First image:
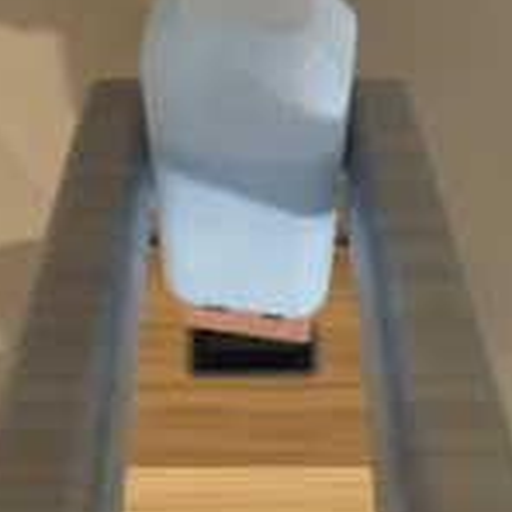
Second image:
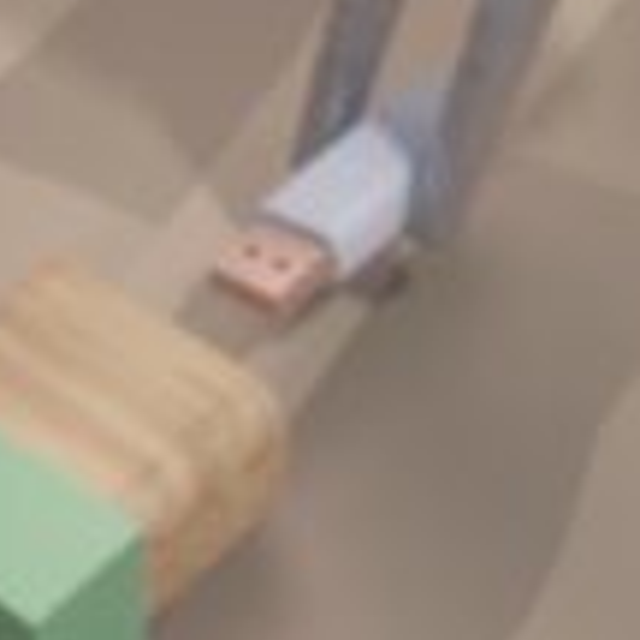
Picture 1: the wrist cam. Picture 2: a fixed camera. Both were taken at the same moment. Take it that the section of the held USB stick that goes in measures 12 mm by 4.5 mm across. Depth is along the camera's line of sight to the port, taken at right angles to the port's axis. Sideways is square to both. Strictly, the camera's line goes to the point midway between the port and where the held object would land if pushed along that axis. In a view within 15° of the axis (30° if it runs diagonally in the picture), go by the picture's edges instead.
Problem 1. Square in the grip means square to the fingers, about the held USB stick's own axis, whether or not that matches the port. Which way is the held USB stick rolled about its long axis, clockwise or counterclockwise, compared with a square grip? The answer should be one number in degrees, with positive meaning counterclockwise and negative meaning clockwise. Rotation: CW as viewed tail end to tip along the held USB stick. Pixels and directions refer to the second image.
-9

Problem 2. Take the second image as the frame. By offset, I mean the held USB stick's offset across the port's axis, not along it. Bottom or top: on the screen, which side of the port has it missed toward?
top

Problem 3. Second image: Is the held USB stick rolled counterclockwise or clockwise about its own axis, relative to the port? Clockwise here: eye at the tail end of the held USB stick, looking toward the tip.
Clockwise

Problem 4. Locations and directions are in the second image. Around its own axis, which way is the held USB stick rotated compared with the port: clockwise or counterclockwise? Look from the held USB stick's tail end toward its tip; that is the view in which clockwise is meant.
Clockwise

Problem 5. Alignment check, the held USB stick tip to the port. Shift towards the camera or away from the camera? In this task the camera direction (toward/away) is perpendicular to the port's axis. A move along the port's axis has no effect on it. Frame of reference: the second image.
Away

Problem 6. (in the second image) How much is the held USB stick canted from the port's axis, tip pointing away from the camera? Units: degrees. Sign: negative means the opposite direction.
0

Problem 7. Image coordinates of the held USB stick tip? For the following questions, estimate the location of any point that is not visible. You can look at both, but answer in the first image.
(249, 312)

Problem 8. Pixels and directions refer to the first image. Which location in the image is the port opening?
(253, 348)

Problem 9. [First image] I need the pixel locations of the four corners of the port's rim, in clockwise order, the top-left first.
(194, 325), (311, 325), (313, 372), (193, 372)

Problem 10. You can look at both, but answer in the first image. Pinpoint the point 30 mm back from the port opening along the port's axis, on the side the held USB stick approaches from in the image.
(253, 221)

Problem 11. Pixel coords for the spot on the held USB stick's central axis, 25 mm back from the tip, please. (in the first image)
(249, 189)

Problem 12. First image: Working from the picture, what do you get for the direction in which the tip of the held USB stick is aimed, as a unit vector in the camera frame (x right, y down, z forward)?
[0.00, 0.61, 0.79]

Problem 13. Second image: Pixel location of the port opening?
(161, 382)

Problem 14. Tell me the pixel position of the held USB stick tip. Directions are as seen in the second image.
(241, 293)

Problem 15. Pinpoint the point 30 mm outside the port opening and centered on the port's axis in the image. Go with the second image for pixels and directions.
(299, 265)

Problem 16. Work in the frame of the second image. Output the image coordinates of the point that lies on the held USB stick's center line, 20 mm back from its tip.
(331, 217)

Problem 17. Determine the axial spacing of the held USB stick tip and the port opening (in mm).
17.7

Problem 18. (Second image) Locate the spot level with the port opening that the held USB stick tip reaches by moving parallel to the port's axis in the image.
(158, 363)

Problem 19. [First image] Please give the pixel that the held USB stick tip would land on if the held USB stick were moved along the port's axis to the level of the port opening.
(249, 380)
